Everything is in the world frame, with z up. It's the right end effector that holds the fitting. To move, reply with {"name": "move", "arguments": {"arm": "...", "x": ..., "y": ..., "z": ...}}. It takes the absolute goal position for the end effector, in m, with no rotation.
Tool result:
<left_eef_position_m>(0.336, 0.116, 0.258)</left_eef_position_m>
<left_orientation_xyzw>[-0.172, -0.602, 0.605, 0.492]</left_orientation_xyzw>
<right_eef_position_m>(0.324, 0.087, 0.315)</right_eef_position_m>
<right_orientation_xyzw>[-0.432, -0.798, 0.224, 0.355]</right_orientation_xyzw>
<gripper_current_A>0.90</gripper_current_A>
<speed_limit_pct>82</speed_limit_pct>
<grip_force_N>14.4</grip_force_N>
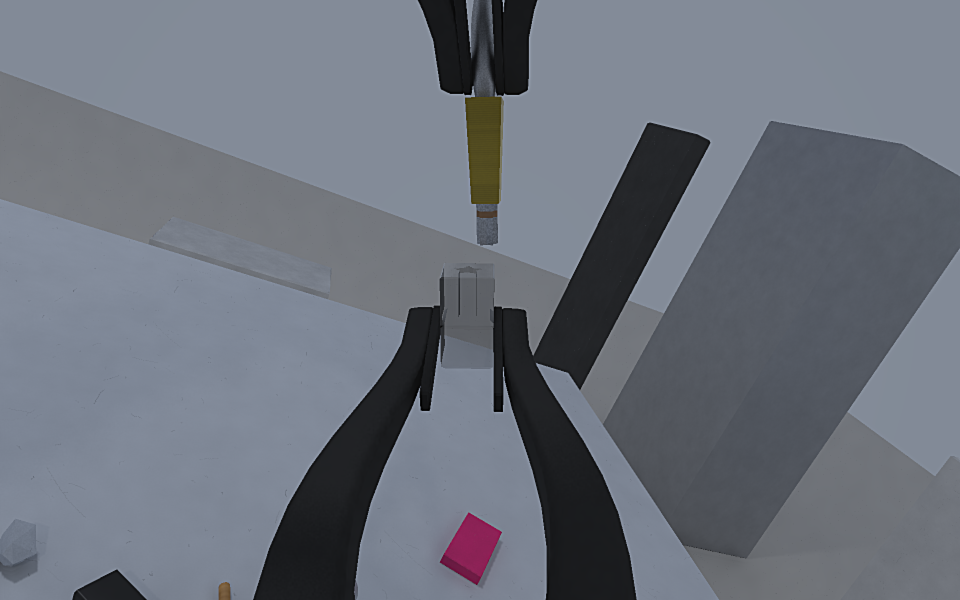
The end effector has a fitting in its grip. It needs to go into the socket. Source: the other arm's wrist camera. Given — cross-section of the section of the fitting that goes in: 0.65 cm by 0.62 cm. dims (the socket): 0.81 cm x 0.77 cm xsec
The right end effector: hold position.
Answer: {"name": "move", "arguments": {"arm": "right", "x": 0.324, "y": 0.087, "z": 0.315}}
